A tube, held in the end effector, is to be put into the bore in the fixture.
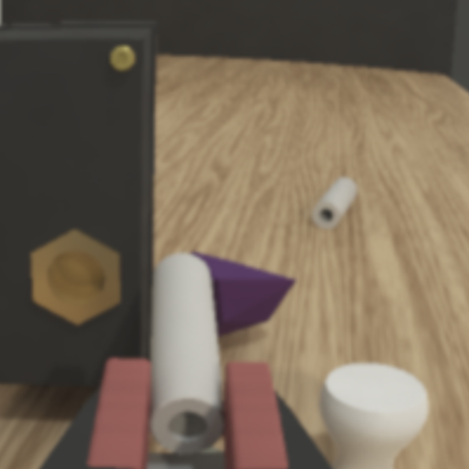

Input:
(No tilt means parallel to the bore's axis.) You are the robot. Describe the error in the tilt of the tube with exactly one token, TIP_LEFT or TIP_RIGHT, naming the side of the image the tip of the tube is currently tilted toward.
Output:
TIP_LEFT
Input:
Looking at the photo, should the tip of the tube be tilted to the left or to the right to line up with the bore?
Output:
To the right.
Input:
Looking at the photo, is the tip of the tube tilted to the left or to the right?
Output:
To the left.
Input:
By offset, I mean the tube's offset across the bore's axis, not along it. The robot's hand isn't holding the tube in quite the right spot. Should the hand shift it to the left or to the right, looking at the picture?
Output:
It should shift it to the left.
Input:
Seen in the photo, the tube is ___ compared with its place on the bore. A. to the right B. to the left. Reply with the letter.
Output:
A
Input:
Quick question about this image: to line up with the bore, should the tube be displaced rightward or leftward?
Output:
It should be displaced leftward.
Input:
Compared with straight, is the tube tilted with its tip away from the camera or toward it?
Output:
It's tilted with its tip toward the camera.
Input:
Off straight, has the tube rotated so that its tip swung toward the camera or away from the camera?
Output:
Toward the camera
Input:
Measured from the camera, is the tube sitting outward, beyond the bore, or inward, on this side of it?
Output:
Inward
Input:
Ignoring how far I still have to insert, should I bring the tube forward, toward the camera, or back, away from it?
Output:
I should bring it back.
